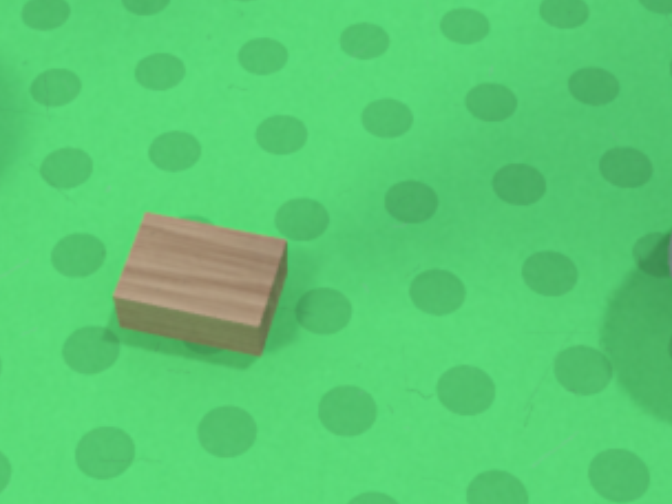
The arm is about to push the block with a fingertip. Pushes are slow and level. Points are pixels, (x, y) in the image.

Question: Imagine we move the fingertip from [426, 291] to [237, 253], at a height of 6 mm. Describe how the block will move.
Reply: It slides, and turns counterclockwise by about 20° (seen from above).
